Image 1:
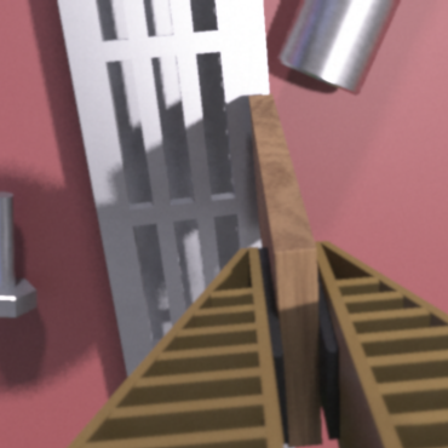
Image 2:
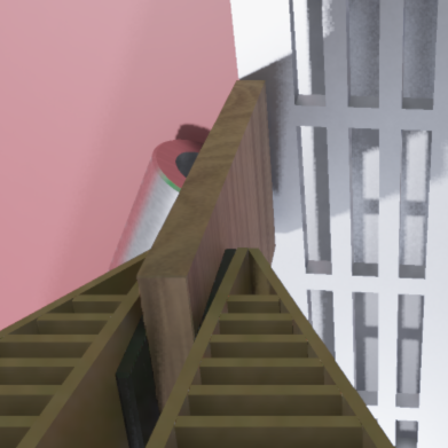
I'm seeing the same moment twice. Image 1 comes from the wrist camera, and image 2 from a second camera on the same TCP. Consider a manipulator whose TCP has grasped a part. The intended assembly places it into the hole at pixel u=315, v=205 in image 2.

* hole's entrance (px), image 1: [216, 128]
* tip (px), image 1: [265, 165]
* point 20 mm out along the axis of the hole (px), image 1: [222, 142]
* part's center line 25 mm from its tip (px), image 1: [272, 201]
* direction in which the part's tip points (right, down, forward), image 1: [-0.06, -0.51, 0.86]
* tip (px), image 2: [257, 167]
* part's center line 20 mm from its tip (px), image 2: [245, 202]
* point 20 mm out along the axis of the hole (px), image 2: [302, 252]
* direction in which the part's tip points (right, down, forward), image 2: [0.00, -0.52, 0.85]
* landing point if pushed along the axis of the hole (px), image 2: [259, 161]
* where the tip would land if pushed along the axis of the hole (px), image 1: [264, 163]
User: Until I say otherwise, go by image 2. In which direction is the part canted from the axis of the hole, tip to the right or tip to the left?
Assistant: left
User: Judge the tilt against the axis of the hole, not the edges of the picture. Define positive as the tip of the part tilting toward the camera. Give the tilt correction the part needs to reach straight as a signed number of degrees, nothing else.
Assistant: 9
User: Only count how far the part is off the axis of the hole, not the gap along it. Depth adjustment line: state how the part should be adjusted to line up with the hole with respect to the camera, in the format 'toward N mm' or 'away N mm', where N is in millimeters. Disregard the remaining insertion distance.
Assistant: away 5.9 mm
